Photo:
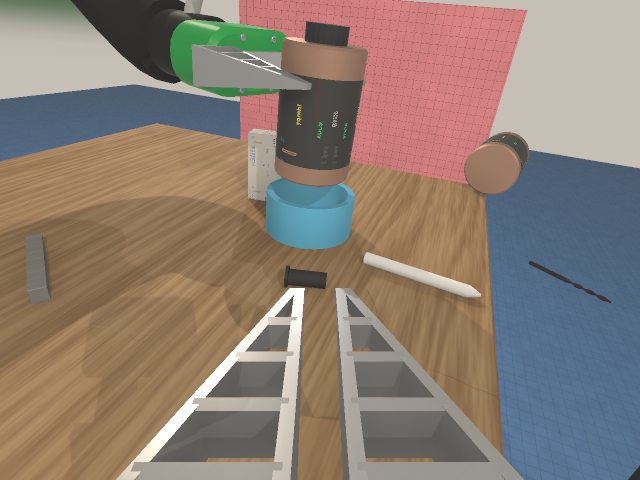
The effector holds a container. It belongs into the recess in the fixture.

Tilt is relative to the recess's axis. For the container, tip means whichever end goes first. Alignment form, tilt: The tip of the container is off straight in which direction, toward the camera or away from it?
The tip is off straight by 2° away from the camera.

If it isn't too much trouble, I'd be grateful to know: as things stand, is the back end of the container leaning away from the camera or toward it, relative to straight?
Toward

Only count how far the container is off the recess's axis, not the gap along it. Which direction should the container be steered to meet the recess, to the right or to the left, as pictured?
It should be steered to the right.

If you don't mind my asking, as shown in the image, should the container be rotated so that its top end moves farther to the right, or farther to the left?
Its top end should move 2° farther to the left.

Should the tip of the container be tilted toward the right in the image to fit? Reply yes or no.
yes

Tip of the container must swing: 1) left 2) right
2
